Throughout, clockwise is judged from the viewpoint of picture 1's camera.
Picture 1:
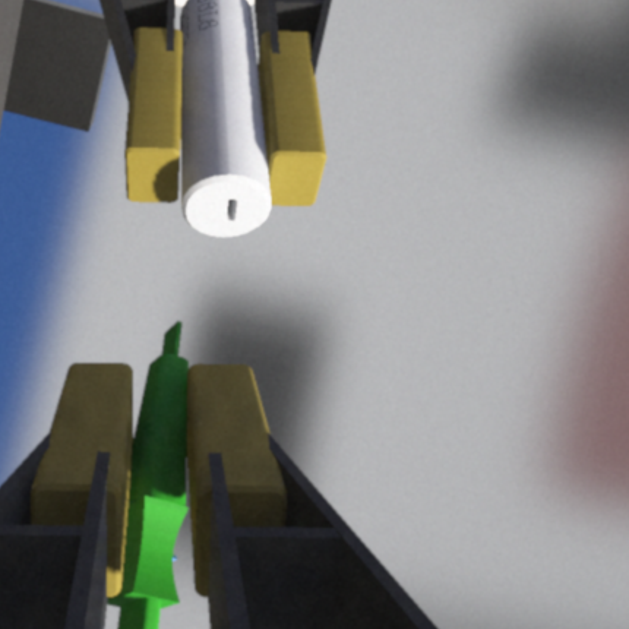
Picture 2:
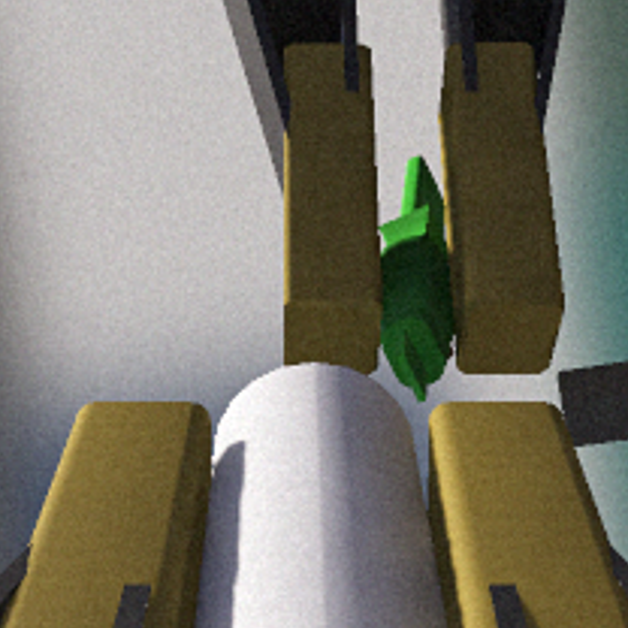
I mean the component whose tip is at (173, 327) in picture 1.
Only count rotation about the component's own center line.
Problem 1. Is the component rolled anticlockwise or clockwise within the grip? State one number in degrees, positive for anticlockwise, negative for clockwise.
-26

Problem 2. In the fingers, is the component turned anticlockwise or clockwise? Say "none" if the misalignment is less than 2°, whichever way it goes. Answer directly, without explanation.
Clockwise
